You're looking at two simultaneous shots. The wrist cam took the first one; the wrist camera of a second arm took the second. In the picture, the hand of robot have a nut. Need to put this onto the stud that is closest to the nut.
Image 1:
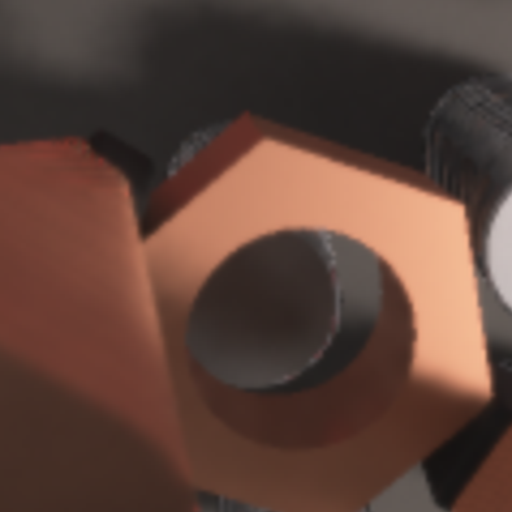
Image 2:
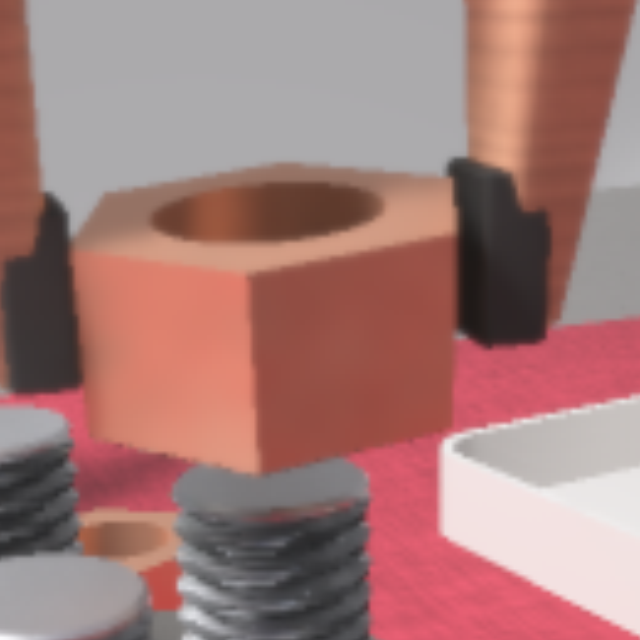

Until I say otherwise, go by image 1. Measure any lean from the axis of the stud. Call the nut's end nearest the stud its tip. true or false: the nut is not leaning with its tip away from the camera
false

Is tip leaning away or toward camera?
away

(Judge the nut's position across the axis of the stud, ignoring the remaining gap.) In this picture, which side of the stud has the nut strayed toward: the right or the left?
It has strayed toward the right.

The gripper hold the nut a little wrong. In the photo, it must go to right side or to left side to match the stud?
Left side

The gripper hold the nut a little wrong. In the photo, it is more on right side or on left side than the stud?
Right side

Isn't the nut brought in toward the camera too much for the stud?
Yes

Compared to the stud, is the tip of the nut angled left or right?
Left.

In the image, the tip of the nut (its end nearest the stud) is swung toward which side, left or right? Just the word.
left

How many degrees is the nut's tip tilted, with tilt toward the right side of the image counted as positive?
-5°
